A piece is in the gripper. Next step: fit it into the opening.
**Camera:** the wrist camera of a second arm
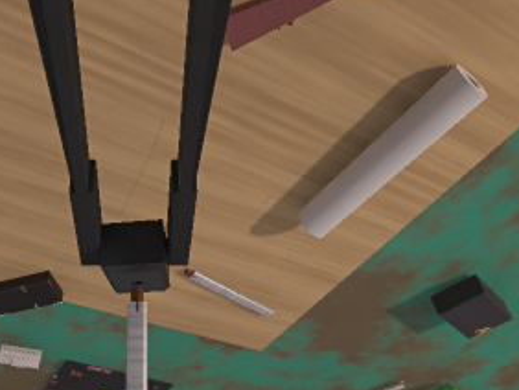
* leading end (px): (137, 287)
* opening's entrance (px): (137, 283)
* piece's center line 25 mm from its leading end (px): (136, 371)
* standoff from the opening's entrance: 7 mm
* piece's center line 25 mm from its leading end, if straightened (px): (139, 371)
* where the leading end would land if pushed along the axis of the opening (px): (136, 265)
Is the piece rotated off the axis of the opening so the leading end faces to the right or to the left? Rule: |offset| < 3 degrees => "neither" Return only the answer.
neither
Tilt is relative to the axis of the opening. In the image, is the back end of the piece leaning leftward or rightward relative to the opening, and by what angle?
Leftward, 2.0°
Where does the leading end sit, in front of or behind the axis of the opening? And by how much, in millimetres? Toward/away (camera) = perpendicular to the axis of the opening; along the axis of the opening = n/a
in front, 18 mm
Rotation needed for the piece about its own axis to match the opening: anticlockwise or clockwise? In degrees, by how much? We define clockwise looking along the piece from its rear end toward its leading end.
Unclear from this view: somewhere between 46.0 degrees clockwise and 18.0 degrees anticlockwise. A closer look or another angle would help.
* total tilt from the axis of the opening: 2.1 degrees
